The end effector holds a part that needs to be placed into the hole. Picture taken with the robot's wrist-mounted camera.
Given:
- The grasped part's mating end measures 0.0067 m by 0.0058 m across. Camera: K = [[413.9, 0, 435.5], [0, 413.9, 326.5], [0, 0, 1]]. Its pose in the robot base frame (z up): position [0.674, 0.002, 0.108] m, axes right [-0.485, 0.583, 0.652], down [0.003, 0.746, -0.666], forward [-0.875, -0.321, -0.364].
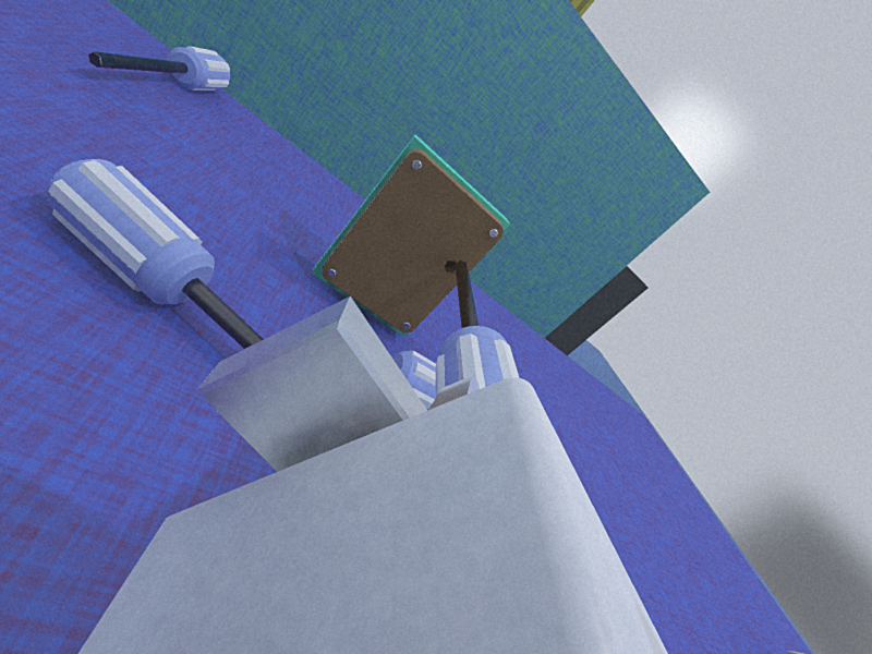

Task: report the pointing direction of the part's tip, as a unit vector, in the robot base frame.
[-0.77, -0.64, 0.00]

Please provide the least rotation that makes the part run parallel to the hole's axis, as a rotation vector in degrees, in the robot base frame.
[0, 0, 2]

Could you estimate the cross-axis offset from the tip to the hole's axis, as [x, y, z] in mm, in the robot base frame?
[2.1, -2.4, -4.6]

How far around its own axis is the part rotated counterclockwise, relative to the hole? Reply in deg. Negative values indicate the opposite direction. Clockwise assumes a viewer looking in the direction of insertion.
-9

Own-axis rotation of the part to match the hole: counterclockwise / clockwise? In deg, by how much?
9° counterclockwise

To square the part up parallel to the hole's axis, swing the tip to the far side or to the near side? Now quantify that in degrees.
2° to the near side

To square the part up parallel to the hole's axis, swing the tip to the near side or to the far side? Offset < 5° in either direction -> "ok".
ok

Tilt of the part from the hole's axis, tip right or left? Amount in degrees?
1° right
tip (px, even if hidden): (461, 265)
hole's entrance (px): (450, 267)
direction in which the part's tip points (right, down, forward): [0.00, -0.48, 0.88]
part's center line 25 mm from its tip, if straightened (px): (465, 285)
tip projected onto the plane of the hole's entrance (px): (460, 264)
